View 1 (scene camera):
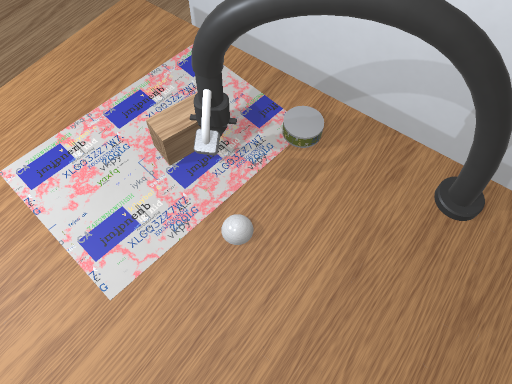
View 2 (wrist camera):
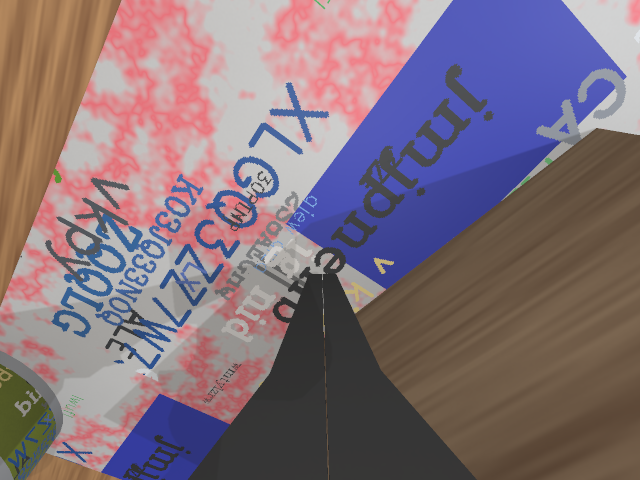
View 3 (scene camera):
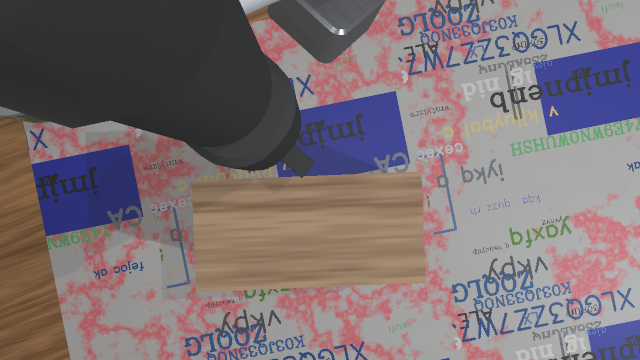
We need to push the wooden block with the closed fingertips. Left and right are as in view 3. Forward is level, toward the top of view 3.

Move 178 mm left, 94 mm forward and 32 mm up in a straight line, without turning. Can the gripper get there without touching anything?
Yes
